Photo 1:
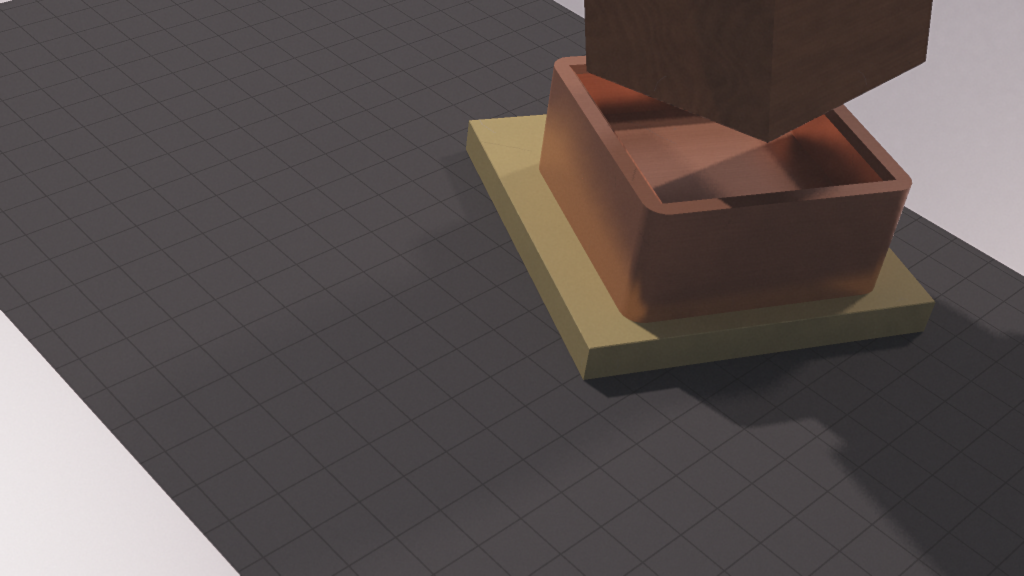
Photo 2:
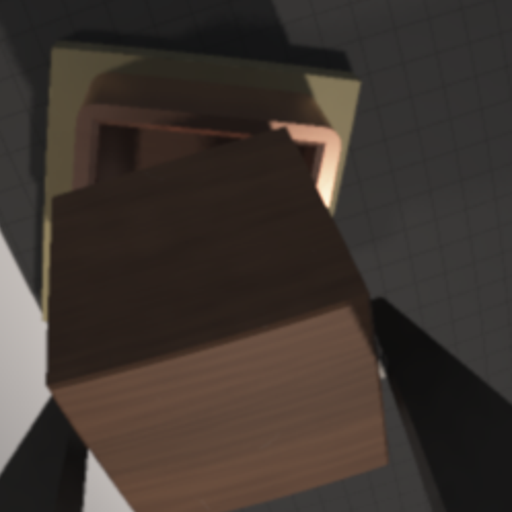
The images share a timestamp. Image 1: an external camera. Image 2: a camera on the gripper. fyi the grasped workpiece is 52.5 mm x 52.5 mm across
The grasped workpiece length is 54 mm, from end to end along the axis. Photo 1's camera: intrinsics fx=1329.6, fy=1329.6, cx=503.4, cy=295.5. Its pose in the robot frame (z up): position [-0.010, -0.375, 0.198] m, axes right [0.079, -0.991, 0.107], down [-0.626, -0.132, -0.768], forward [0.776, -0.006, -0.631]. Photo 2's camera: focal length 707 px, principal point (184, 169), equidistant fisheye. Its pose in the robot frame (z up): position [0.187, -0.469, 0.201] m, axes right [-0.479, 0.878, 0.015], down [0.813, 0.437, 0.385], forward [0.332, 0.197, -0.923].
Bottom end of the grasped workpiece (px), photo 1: (753, 69)
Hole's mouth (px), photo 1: (726, 120)
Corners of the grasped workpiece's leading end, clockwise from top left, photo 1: (590, 73), (742, 9), (920, 64), (767, 142)
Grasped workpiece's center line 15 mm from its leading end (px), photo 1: (756, 4)
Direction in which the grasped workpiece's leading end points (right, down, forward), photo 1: [0.07, 0.84, 0.55]
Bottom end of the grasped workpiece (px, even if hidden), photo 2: (198, 249)
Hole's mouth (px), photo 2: (196, 235)
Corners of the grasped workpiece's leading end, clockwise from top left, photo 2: (56, 196), (282, 127), (318, 291), (129, 347)
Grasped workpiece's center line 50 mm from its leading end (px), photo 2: (237, 418)
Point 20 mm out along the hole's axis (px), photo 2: (199, 275)
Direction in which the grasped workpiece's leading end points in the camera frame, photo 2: [-0.13, -0.53, 0.84]
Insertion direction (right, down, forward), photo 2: [-0.01, -0.39, 0.92]
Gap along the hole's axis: 16 mm
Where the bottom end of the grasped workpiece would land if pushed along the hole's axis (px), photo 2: (196, 218)
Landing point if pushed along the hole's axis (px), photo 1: (737, 131)
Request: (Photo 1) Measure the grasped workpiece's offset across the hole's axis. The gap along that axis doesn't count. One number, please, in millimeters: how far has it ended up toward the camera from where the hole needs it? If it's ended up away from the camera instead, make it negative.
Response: +4 mm
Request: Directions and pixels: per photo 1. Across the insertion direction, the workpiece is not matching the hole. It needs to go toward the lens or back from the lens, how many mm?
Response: Back from the lens, 4 mm.
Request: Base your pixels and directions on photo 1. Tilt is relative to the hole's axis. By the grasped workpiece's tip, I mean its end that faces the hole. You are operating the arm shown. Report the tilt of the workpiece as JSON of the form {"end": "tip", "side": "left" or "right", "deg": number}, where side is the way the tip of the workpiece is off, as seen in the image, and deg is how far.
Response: {"end": "tip", "side": "right", "deg": 11}
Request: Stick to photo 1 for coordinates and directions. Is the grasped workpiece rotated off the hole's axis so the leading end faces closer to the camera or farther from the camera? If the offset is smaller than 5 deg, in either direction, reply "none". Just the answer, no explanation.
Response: none
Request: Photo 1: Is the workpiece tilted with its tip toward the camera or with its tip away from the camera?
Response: It's tilted 4° with its tip toward the camera.
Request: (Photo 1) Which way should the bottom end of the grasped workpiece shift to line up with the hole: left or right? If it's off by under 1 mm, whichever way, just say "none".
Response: Left
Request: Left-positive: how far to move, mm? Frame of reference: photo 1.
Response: 3 mm
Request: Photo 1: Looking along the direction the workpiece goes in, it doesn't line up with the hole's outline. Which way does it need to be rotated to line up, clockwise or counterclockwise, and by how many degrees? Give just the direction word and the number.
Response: clockwise 23
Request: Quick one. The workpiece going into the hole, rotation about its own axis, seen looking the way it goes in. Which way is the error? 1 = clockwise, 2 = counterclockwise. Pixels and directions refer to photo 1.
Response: 2
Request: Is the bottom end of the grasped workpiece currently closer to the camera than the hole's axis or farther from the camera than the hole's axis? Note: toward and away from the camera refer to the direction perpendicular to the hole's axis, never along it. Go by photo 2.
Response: Closer
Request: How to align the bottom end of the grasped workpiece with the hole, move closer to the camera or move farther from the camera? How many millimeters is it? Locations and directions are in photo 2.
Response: Farther, 5 mm
